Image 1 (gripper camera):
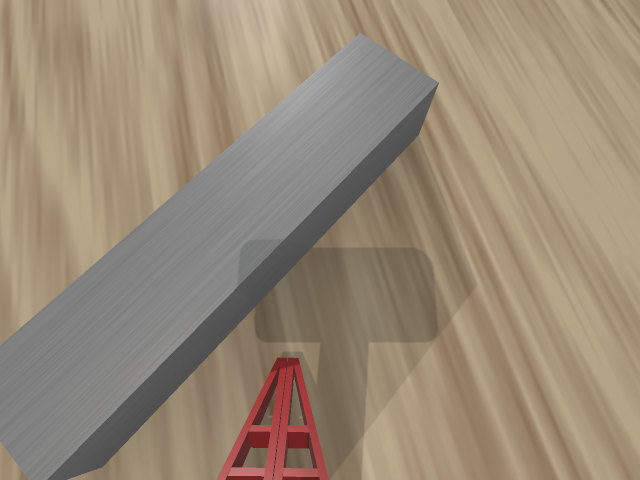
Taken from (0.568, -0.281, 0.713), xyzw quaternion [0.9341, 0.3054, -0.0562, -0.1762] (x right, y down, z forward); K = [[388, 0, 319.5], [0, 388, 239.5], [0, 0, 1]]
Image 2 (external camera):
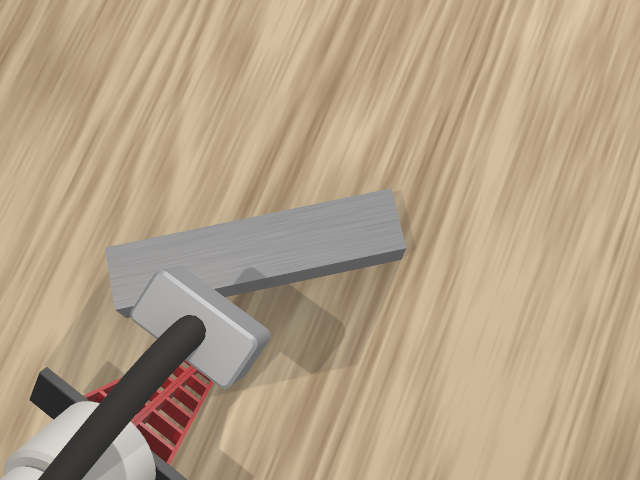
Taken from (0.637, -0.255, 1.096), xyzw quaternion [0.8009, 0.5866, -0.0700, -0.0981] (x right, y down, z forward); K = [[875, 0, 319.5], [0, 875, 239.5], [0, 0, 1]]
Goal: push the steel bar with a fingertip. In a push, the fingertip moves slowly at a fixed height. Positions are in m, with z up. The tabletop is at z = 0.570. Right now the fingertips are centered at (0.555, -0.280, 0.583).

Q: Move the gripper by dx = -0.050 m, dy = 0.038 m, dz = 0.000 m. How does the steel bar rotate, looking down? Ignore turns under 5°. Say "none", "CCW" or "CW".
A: none
